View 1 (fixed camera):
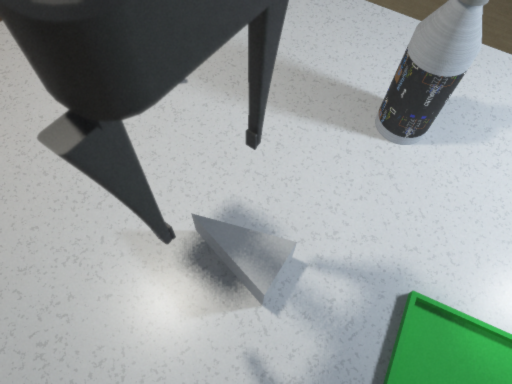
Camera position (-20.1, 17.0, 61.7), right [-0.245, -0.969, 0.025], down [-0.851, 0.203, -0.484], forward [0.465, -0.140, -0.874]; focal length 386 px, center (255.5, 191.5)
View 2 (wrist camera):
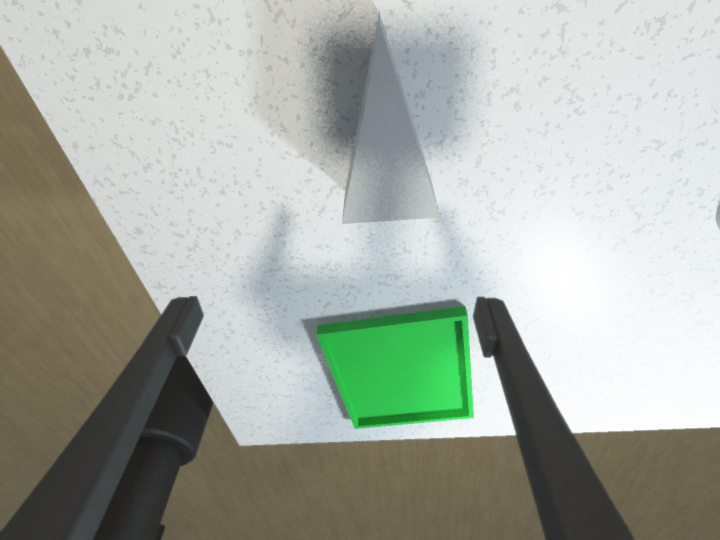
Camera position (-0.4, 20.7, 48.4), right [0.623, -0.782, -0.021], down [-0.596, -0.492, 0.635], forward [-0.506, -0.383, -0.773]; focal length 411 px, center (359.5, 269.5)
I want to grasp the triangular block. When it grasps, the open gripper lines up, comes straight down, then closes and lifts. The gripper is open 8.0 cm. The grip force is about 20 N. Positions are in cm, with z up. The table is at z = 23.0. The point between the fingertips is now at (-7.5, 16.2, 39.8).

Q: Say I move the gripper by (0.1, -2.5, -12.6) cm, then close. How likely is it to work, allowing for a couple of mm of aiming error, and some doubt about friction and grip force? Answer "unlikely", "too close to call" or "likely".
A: too close to call

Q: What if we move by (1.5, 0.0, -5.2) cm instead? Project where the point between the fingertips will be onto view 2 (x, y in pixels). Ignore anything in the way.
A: (369, 186)

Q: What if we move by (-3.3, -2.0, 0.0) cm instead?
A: (327, 383)

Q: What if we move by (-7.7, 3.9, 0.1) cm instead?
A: (115, 378)

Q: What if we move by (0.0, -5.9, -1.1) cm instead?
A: (466, 357)
